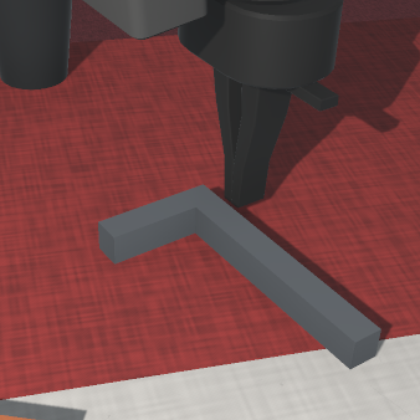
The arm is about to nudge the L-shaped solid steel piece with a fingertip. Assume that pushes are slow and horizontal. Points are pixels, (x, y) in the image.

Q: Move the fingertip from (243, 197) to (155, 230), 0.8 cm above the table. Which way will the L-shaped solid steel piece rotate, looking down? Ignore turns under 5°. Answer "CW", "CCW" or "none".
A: CCW
